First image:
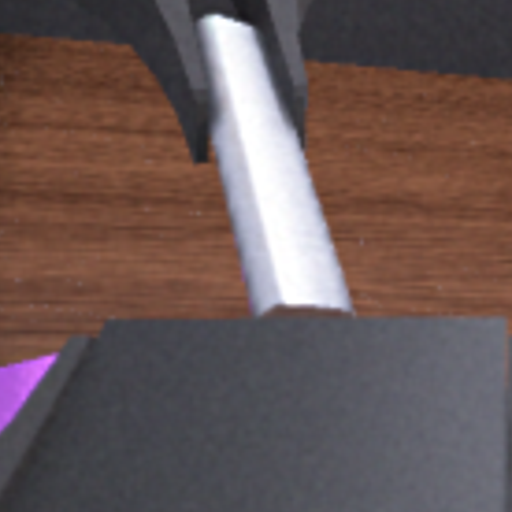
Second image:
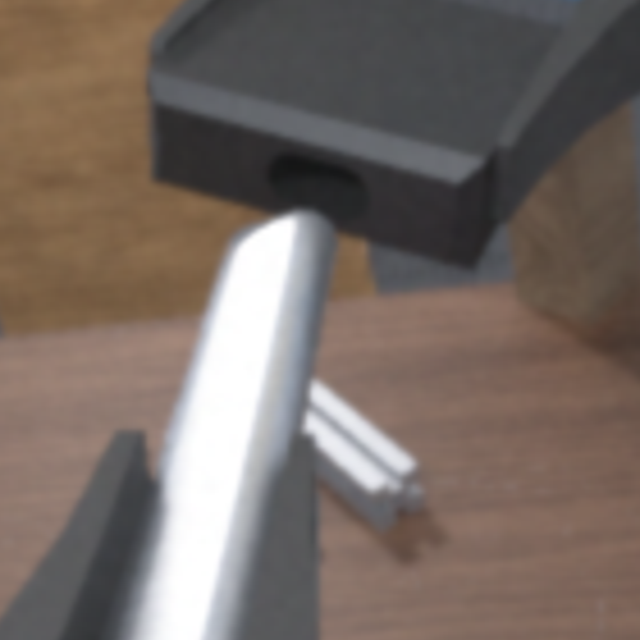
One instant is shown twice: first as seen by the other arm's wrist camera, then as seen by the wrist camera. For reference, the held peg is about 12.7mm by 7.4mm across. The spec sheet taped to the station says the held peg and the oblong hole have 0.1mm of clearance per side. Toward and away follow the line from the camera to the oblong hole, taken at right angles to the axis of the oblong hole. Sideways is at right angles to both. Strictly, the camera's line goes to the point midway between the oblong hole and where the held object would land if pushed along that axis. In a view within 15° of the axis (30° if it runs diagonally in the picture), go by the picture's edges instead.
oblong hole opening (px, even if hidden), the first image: [296, 367]
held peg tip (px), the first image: [307, 328]
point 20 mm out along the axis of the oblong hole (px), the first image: [319, 274]
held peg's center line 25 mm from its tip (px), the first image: [273, 205]
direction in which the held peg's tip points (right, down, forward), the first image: [0.30, 0.59, -0.75]
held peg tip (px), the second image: [282, 248]
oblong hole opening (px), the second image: [318, 187]
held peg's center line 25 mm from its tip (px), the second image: [252, 365]
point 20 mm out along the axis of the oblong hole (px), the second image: [243, 283]
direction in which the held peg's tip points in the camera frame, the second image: [0.01, -0.47, 0.88]
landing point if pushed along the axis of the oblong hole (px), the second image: [319, 200]
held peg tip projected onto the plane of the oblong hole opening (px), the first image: [295, 380]
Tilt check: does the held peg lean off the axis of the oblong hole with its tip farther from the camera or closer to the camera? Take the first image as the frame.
farther
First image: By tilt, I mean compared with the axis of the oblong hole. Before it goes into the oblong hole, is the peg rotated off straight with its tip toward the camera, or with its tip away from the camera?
It's rotated with its tip away from the camera.
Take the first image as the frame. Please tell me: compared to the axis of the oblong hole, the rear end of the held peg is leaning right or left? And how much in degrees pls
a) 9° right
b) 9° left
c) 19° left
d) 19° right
c
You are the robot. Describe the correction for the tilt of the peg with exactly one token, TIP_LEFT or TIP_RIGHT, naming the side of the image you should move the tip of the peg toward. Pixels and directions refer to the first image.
TIP_LEFT
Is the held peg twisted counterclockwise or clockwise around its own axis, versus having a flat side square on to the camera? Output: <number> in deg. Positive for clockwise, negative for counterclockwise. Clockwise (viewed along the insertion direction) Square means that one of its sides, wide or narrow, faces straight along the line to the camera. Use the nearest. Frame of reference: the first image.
-33
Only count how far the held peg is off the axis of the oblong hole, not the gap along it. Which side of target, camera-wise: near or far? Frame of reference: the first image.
Far.
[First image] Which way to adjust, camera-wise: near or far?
Near.
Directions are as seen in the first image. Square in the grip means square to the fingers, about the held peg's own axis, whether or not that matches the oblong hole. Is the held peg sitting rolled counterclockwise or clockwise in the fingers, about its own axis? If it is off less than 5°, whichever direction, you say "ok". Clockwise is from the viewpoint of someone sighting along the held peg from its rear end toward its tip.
counterclockwise
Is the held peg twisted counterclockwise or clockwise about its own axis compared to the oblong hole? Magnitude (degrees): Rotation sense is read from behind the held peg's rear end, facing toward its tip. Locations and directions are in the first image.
25° counterclockwise
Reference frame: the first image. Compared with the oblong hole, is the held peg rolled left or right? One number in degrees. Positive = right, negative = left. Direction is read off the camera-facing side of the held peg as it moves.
25
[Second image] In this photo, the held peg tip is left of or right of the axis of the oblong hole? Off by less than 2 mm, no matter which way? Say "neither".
neither
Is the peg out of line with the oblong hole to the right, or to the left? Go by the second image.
right
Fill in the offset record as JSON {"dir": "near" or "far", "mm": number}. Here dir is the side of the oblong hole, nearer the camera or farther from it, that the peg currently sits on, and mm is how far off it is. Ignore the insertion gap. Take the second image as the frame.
{"dir": "far", "mm": 1.4}
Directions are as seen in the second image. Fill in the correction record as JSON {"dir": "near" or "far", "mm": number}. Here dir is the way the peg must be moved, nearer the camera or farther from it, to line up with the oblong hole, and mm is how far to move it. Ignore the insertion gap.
{"dir": "near", "mm": 1.4}
